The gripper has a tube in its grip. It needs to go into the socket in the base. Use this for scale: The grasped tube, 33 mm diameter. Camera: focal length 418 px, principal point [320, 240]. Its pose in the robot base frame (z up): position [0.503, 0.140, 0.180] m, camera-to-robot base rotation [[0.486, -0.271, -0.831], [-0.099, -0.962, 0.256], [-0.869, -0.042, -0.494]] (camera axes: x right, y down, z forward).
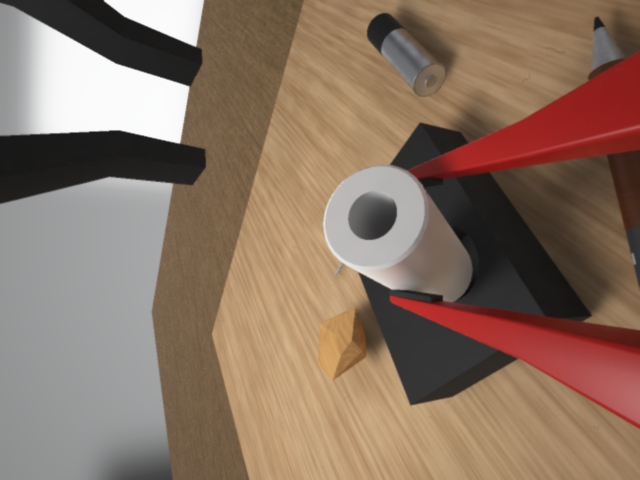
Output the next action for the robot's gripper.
Tilt the tube's tail end 12° toward the bottom of the picture and 32° further from the camera, pivoting on its tip. Move the tube 3.1 mm toward the top of the picture and 2.2 mm further from the camera. Then guide it straight in.
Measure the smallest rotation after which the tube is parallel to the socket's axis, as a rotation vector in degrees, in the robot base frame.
[5, -33, 0]
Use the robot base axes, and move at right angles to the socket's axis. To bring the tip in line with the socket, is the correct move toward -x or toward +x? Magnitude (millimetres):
1.5 mm -x
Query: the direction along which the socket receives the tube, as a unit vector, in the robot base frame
[0.00, 0.00, -1.00]
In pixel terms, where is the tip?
[433, 270]
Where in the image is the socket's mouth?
[447, 263]
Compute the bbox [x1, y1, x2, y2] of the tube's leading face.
[398, 235, 472, 306]
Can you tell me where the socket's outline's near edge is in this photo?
[478, 263]
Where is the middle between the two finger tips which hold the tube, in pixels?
[394, 239]
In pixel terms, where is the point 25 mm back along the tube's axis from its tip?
[419, 257]
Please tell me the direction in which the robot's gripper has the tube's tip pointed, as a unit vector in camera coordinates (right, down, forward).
[0.46, 0.27, 0.84]
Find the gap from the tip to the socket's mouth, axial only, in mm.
11.2
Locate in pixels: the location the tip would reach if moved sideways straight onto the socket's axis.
[430, 263]
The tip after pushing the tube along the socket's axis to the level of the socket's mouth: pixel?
[451, 270]
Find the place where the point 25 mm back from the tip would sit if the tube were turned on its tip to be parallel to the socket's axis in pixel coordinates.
[390, 269]
